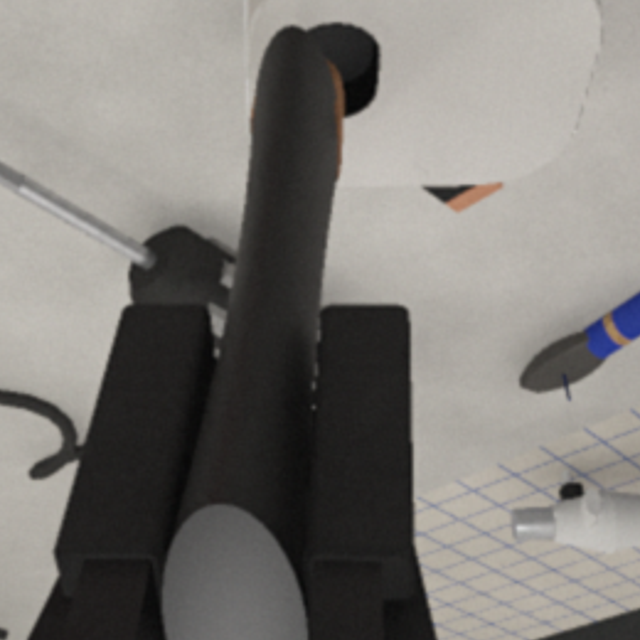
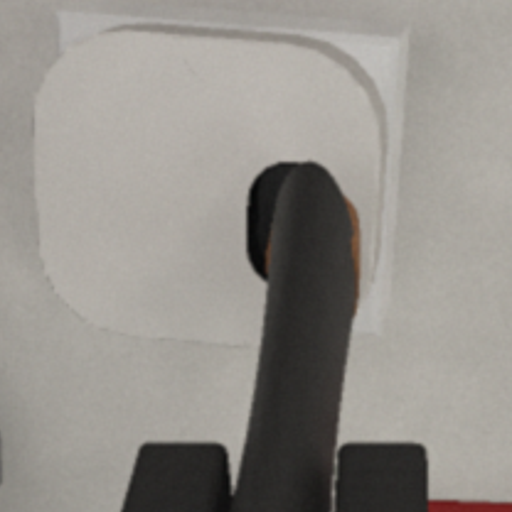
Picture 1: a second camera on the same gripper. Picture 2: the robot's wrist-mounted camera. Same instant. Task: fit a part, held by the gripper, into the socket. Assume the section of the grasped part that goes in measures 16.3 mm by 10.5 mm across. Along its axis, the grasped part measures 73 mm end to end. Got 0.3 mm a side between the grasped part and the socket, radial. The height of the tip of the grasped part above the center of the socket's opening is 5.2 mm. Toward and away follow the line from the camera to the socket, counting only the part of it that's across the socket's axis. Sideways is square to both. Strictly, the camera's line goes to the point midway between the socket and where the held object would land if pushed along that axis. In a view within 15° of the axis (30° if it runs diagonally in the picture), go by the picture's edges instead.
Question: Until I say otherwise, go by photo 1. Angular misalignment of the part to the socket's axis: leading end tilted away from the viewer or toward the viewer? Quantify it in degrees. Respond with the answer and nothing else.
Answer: 15° away
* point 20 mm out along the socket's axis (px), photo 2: (259, 275)
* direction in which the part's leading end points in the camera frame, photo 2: [0.02, -0.57, 0.82]
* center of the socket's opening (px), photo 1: (333, 73)
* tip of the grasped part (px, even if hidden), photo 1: (301, 104)
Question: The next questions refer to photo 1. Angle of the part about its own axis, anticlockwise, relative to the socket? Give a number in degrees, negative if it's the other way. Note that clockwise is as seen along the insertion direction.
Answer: +3
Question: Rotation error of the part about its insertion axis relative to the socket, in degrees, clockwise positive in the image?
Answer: -3
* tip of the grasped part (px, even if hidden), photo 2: (318, 240)
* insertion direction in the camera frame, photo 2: [0.10, -0.34, 0.94]
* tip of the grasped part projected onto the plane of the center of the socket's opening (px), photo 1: (299, 74)
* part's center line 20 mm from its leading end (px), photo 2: (306, 334)
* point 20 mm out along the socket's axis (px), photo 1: (342, 195)
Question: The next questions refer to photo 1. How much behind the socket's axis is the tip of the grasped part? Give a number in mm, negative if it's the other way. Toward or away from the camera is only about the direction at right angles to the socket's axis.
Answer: -0.1
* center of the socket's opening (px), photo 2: (291, 227)
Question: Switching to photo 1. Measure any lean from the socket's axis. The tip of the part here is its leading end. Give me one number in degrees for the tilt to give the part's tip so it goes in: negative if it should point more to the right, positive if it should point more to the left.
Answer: +5°
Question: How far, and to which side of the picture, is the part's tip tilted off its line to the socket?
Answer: 5° to the right
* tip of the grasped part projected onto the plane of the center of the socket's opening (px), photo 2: (324, 229)
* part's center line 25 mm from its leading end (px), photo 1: (286, 227)
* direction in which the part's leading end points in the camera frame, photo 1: [0.02, -0.57, 0.82]
